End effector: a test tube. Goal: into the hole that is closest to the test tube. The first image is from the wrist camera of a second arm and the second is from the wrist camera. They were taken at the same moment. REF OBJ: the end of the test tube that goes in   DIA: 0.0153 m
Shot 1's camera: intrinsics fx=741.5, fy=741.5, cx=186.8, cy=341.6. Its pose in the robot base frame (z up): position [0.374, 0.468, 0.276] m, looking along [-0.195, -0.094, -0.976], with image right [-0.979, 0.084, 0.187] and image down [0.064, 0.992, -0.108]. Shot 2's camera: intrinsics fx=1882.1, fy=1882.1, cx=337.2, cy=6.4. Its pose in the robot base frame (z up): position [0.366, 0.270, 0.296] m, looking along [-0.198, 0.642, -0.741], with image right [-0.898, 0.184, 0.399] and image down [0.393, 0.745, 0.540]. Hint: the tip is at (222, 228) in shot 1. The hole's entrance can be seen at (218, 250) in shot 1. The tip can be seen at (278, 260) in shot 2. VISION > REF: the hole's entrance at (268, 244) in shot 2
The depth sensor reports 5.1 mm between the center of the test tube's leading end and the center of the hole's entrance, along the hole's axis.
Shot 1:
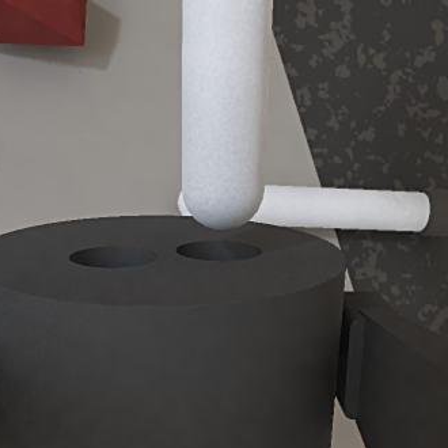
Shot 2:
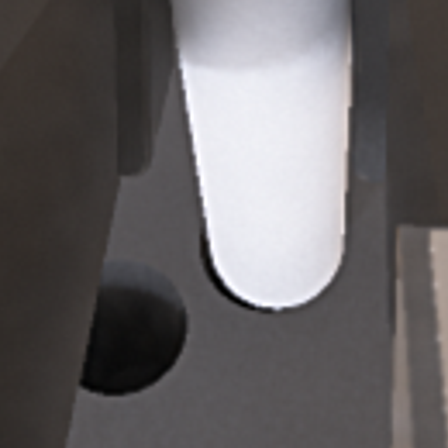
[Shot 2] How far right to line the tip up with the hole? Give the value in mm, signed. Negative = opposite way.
-1.1
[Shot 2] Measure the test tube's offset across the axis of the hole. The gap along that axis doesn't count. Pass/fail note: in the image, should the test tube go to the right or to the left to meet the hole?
To the left
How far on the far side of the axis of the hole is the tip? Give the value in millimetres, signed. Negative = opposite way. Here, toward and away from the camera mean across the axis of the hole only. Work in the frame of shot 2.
-3.7
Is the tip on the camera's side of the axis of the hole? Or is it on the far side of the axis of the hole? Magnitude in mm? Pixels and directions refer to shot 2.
3.7 mm to the camera's side
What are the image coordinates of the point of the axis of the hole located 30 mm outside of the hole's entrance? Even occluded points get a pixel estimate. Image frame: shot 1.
(222, 87)
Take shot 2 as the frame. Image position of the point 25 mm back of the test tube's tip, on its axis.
(274, 188)
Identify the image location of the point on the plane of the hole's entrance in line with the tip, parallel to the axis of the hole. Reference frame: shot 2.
(278, 273)
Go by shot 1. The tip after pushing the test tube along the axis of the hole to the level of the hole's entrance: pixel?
(221, 255)
